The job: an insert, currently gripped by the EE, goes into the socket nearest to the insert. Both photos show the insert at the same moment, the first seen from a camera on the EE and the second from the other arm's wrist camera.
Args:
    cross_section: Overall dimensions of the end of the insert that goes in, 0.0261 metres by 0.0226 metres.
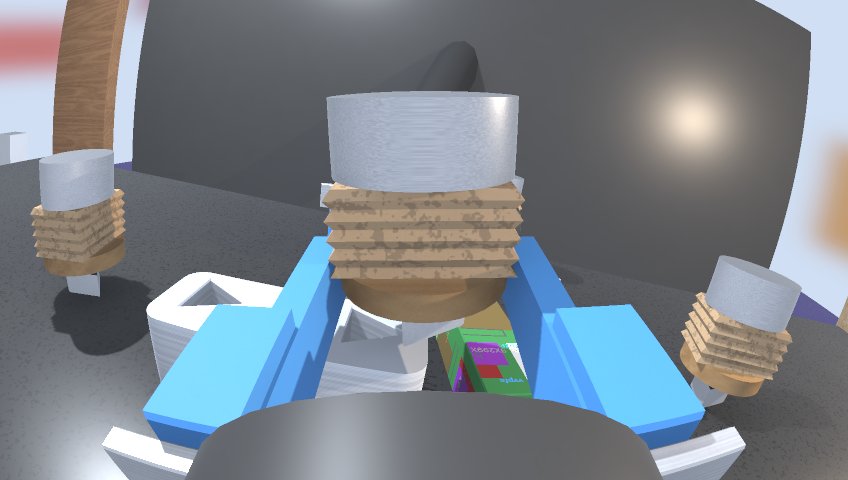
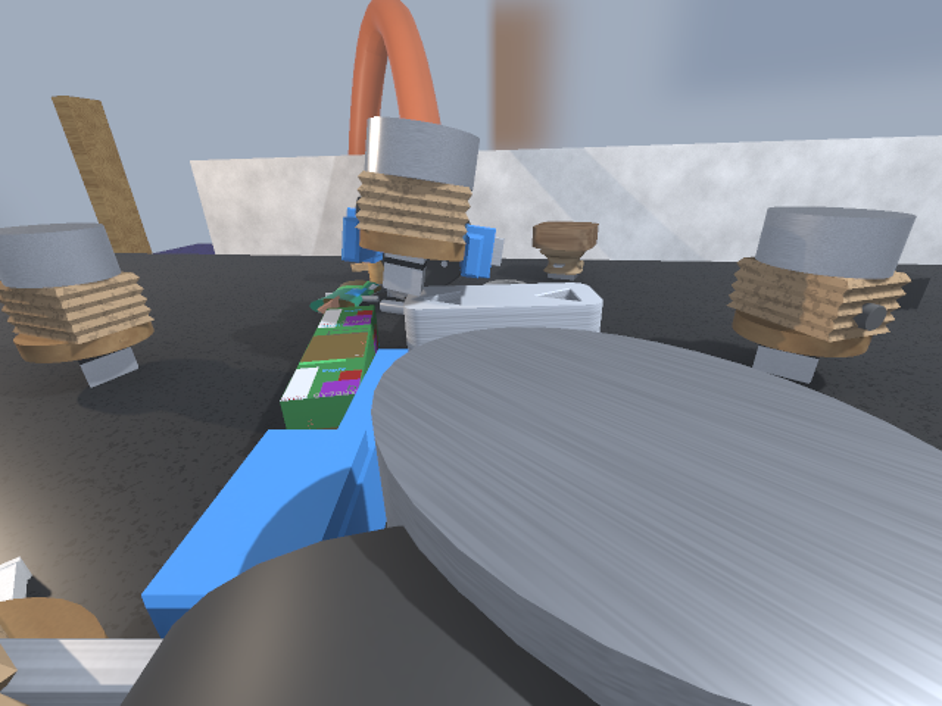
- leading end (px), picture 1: [424, 325]
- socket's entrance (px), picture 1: [366, 326]
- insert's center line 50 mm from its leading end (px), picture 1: [423, 199]
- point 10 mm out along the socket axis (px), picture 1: [369, 303]
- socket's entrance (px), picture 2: [446, 297]
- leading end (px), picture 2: [408, 291]
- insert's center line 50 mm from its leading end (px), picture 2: [417, 199]
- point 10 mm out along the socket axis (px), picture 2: [445, 280]
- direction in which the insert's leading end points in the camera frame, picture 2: [-0.14, 0.94, 0.30]
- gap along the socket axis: 4.5 mm
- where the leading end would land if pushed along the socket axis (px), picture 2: [409, 298]
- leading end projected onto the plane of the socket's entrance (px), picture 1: [422, 335]
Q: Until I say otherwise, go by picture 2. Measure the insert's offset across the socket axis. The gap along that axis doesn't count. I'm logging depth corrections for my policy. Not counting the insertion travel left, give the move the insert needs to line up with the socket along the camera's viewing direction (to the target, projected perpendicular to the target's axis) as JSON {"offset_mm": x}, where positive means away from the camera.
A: {"offset_mm": -2.6}
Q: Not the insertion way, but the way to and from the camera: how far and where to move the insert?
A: 2.6 mm closer to the camera
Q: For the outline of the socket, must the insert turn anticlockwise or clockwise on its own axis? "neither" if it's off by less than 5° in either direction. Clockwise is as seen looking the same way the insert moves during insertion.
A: neither
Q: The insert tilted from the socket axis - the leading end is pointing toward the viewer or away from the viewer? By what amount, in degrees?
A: toward, 6°
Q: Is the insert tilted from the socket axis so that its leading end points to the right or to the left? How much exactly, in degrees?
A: left, 10°
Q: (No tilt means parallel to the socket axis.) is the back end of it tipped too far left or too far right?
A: right
